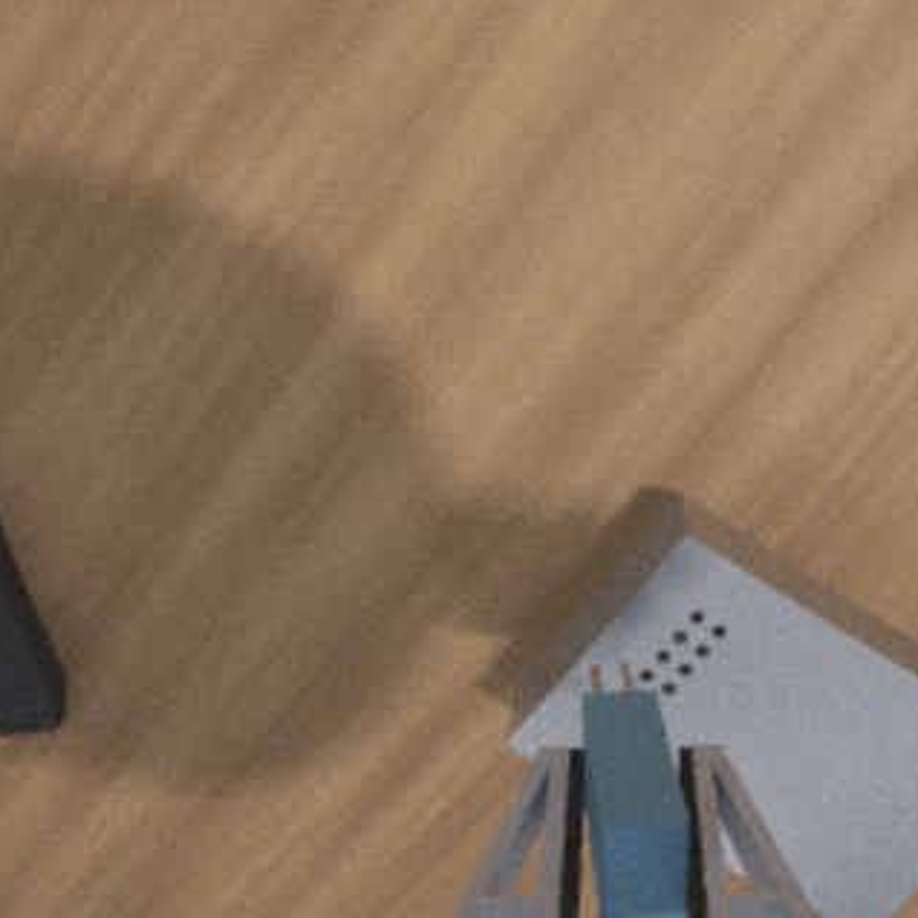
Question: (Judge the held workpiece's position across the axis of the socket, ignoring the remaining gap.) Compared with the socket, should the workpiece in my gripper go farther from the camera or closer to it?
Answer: It should go farther from the camera.
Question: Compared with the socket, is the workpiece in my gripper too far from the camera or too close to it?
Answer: It's too close to the camera.
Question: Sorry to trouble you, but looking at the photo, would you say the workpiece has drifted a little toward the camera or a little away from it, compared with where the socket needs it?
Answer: toward
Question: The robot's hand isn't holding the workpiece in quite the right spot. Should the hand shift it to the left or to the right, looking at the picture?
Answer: It should shift it to the right.
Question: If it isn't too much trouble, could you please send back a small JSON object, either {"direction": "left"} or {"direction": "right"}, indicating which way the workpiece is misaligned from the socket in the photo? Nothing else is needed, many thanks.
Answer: {"direction": "left"}
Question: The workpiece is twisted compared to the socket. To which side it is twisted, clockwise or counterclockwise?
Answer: Counterclockwise
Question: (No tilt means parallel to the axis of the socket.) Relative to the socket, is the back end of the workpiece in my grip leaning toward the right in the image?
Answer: Yes
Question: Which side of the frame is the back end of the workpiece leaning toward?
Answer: Right
